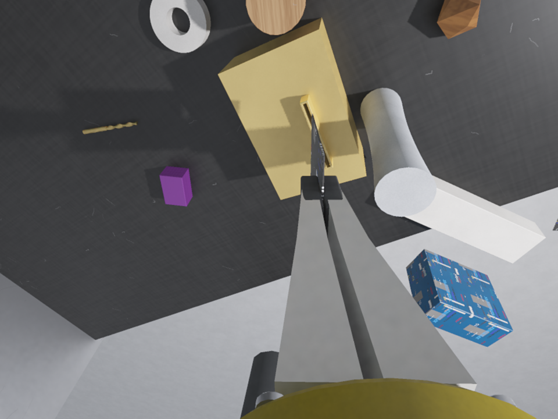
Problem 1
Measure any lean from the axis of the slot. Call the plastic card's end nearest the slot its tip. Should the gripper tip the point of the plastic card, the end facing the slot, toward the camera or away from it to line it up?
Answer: Toward the camera

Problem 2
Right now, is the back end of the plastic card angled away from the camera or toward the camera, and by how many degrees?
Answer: Toward the camera, 10 degrees

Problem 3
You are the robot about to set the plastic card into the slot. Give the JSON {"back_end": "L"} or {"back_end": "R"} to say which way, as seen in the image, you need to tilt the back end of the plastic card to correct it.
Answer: {"back_end": "L"}

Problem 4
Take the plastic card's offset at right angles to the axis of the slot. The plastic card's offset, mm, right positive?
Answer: -2.7 mm

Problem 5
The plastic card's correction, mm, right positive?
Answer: 2.7 mm

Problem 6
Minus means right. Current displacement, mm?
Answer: 2.7 mm

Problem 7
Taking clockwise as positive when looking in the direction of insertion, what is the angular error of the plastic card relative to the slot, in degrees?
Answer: 21°

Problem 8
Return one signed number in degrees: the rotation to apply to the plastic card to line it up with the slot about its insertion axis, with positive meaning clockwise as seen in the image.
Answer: -21

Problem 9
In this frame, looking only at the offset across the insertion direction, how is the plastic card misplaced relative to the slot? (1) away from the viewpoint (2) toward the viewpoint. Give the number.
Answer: 2
